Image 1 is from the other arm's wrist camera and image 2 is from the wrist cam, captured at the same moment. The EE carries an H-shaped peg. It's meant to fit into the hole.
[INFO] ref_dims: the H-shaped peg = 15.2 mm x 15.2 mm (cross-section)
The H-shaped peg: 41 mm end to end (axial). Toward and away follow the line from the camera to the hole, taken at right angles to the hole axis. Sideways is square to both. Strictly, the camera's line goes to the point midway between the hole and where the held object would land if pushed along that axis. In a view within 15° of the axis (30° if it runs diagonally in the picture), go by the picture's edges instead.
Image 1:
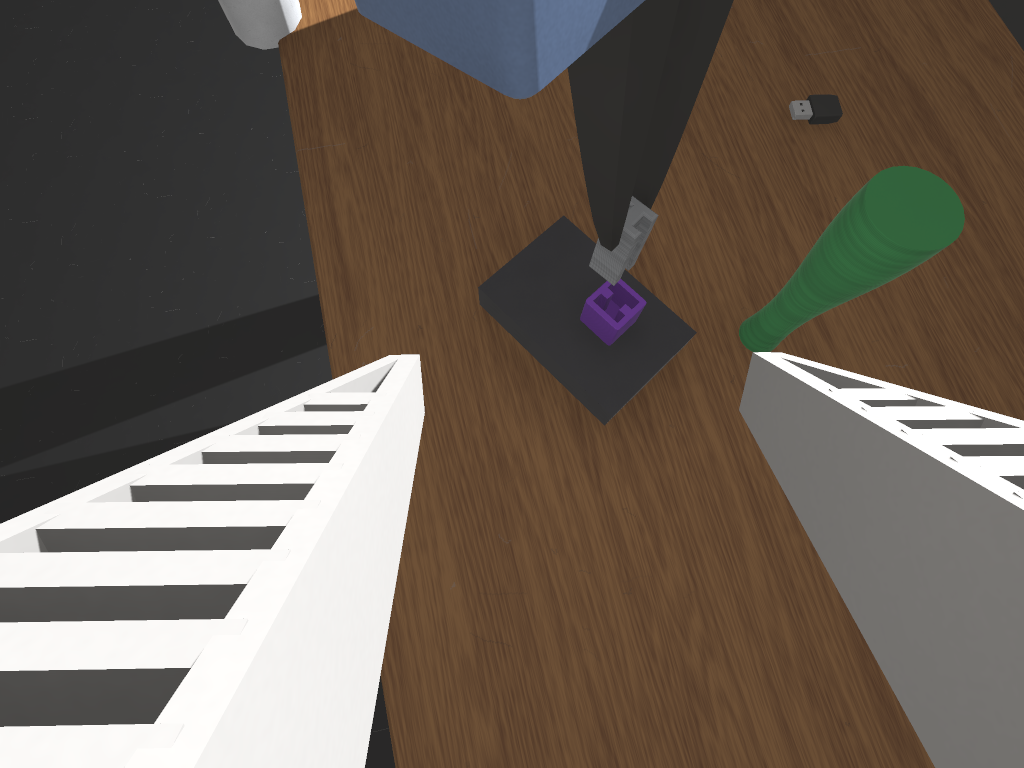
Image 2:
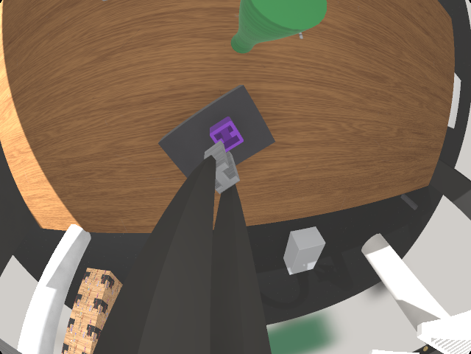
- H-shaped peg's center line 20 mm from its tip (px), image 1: (620, 243)
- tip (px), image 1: (611, 266)
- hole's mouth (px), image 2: (226, 137)
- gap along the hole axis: 22.0 mm
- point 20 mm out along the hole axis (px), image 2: (229, 145)
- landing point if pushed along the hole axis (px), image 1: (602, 288)
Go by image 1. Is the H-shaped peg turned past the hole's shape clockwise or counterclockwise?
counterclockwise
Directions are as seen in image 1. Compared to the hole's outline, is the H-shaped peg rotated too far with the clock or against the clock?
against
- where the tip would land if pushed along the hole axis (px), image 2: (217, 143)
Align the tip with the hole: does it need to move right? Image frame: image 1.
yes
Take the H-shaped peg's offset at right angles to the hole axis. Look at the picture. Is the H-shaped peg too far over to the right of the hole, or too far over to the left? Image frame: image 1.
left
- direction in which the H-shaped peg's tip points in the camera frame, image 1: [-0.03, 0.29, 0.96]
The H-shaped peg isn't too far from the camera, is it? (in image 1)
Yes, it is.
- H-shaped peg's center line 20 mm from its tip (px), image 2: (219, 163)
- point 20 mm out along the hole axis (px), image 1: (625, 282)
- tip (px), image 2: (218, 152)
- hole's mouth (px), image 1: (616, 301)
